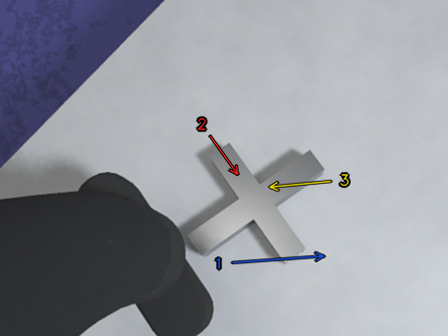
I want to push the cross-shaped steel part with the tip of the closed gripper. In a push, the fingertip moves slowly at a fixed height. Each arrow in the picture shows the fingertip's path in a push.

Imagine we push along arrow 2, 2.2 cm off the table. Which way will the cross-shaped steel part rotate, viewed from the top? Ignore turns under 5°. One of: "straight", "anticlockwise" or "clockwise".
straight
